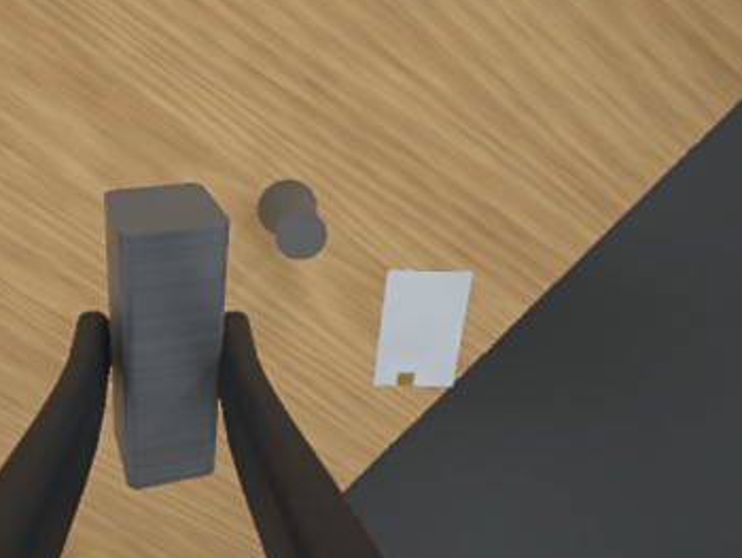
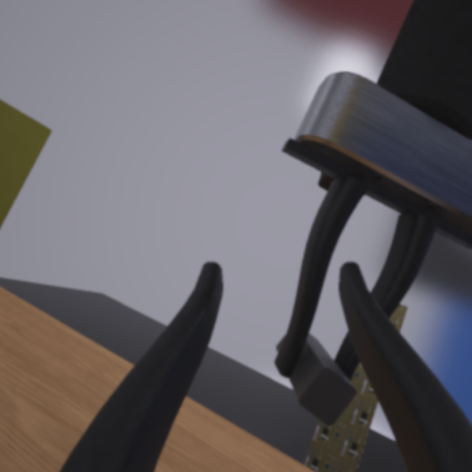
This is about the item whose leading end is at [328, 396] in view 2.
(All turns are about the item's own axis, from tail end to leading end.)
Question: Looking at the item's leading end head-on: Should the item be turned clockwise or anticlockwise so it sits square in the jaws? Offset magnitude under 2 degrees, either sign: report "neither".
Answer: Anticlockwise

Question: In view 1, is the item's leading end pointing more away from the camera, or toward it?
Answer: Away

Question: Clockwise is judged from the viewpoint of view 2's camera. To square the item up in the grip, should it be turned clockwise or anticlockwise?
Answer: Anticlockwise
